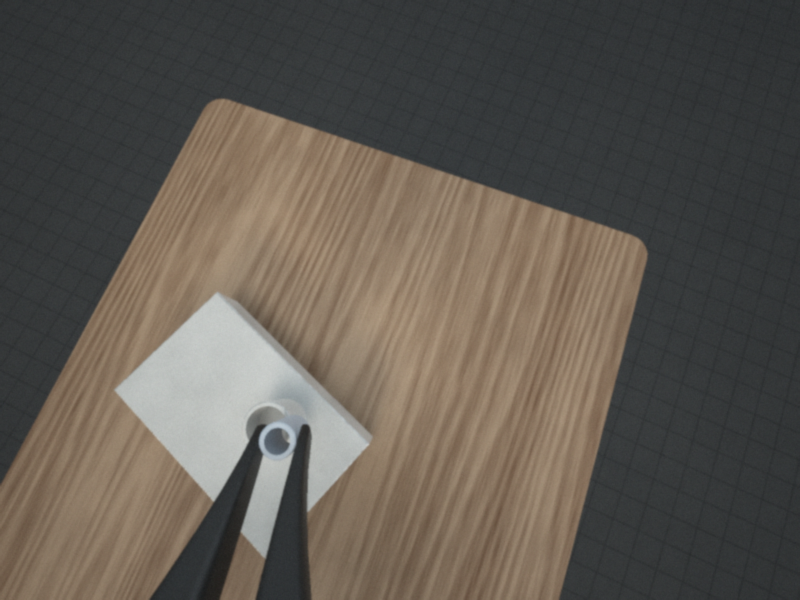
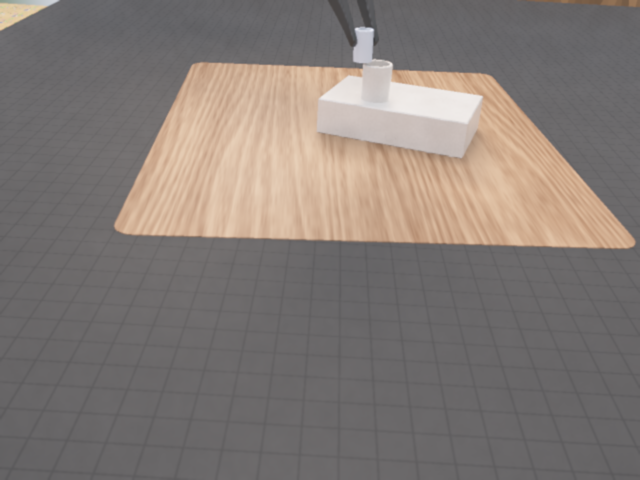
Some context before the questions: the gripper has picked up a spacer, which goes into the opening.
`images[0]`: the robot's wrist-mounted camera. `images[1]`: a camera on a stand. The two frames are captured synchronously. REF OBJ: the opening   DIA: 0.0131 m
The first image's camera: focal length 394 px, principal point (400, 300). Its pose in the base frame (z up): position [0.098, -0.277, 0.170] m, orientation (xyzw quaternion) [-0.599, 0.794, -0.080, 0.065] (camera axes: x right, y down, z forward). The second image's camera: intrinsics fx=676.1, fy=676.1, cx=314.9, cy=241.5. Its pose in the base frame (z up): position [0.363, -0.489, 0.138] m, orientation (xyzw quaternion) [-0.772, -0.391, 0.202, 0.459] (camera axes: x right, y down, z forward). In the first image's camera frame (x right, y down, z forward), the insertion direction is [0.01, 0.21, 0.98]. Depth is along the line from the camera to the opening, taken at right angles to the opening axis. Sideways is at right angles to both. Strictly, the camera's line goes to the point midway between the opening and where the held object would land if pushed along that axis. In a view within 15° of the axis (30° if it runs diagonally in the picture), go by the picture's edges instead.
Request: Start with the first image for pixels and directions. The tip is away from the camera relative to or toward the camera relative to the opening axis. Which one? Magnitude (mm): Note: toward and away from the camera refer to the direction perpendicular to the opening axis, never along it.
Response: 8.2 mm toward
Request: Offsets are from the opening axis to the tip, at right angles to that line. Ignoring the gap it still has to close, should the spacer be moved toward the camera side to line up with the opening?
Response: No
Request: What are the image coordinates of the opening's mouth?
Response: (266, 427)
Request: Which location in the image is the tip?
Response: (293, 431)
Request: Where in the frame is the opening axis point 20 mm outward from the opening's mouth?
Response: (240, 435)
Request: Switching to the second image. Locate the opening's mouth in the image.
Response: (378, 63)
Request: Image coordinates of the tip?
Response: (362, 60)
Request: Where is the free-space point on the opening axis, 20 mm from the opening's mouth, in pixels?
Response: (381, 25)
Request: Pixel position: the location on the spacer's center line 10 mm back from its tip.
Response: (363, 42)
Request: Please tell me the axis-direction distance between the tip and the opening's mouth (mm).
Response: 1.6
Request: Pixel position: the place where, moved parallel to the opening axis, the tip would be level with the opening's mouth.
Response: (362, 63)
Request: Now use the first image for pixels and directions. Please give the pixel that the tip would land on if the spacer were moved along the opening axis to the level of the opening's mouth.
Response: (294, 430)
